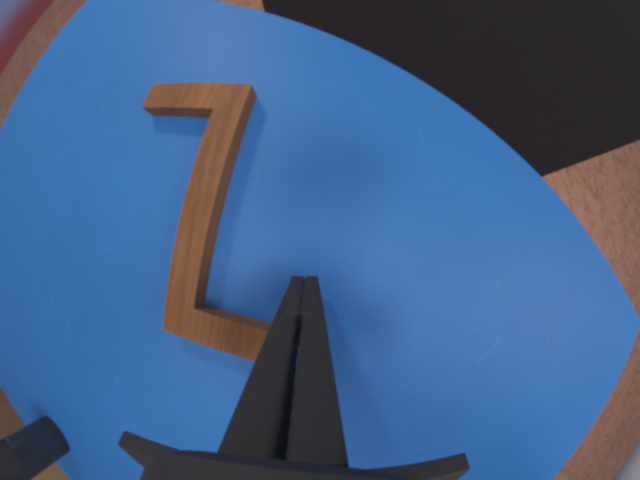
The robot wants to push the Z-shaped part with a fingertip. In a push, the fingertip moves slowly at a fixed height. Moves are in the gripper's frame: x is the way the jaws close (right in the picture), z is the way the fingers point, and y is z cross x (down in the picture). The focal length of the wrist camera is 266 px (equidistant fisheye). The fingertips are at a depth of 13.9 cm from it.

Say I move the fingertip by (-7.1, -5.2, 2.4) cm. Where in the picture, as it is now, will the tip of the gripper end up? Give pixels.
(188, 189)

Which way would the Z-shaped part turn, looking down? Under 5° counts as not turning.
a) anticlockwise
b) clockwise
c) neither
c

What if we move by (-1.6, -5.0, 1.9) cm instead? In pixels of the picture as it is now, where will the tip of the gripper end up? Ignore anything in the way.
(276, 190)
